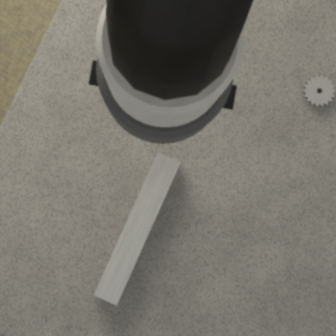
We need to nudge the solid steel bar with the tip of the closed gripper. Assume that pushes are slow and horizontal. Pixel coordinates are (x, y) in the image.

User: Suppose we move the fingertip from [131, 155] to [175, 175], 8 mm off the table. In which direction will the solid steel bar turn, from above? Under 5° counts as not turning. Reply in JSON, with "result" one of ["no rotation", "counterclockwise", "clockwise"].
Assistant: {"result": "clockwise"}
